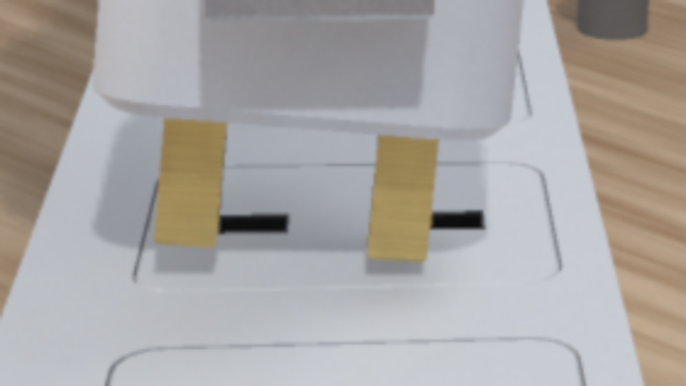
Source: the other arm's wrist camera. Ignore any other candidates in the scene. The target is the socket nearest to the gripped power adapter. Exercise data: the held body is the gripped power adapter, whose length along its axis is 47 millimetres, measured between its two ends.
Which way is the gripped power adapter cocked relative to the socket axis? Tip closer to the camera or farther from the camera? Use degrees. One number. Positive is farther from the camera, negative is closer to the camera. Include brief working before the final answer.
If it were straight, the gripped power adapter would be seen about 67° from end-on
It's seen about 74° from end-on
Its tail end leans 74 - 67 = 7° farther from the camera, so its tip points closer to the camera
Final answer: -7
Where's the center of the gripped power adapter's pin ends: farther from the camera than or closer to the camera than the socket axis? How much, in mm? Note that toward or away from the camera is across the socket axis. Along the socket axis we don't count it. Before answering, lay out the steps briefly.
Tip at [292, 249], socket at [352, 221]
Gap along the axis ≈ 3.2 mm
Pushed straight in, it lands at [292, 277]
Its miss has a component of 53.4 px closer to the camera
Scale that way ≈ 3.59 px/mm
Offset = 53.4 / 3.59 = 14.9 mm
Final answer: closer, 14.9 mm
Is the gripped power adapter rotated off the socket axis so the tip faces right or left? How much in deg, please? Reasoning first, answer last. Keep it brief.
Tip at [292, 249]
20 mm back along its center line: [309, 65]
If it were straight, that would be at [289, 71]
The difference has a component of 19.3 px right
At about 9.78 px/mm, that's 19.3 / 9.78 = 2.0 mm
Its tail end leans asin(2.0 / 20) = 6° that way, so its tip points left
Final answer: left, 6 degrees
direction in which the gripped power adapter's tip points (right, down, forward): [-0.12, 0.98, 0.15]
